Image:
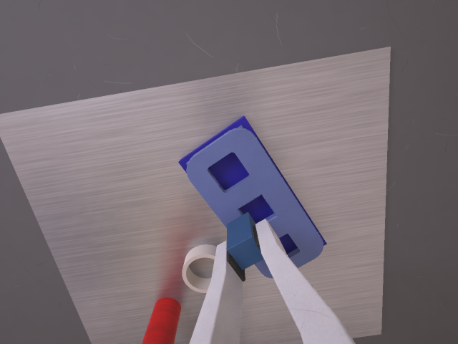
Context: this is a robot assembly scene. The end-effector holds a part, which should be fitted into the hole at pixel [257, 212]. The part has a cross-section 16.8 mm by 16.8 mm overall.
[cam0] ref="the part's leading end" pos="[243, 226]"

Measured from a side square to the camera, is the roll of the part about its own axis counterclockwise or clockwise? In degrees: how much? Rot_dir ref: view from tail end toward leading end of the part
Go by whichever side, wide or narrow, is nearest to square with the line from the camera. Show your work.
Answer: Across its leading end, its midline runs from [233, 232] to [254, 221]
Square to the camera, that would run from [231, 228] to [255, 225]
So it's rolled about 26° counterclockwise
So: 26° counterclockwise

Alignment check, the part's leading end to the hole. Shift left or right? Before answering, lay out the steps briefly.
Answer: Leading end at [243, 226], hole at [257, 212]
Gap along the axis ≈ 2.2 mm
Pushed straight in, it lands at [243, 225]
Its miss has a component of 16.0 px left
Scale that way ≈ 1.45 px/mm
Offset = 16.0 / 1.45 = 11.0 mm
So: Right

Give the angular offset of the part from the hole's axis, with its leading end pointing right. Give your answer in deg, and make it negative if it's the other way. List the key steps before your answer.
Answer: Leading end at [243, 226]
30 mm back along its center line: [246, 253]
If it were straight, that would be at [247, 253]
The difference has a component of 0.7 px left
At about 1.75 px/mm, that's 0.7 / 1.75 = 0.4 mm
Its tail end leans asin(0.4 / 30) = 1° that way, so its leading end points right
So: 1

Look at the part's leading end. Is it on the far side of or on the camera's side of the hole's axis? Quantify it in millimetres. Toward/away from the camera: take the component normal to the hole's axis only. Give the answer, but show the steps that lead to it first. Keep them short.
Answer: Leading end at [243, 226], hole at [257, 212]
Gap along the axis ≈ 2.2 mm
Pushed straight in, it lands at [243, 225]
Its miss has a component of 9.4 px away from the camera
Scale that way ≈ 1.3 px/mm
Offset = 9.4 / 1.3 = 7.2 mm
So: 7.2 mm to the far side

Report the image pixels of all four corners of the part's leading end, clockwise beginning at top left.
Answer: [227, 223], [247, 211], [260, 230], [239, 241]

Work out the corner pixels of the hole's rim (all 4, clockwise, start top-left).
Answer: [238, 209], [261, 195], [276, 216], [253, 230]

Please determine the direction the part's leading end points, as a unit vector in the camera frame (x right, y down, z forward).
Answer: [0.00, -0.29, 0.96]
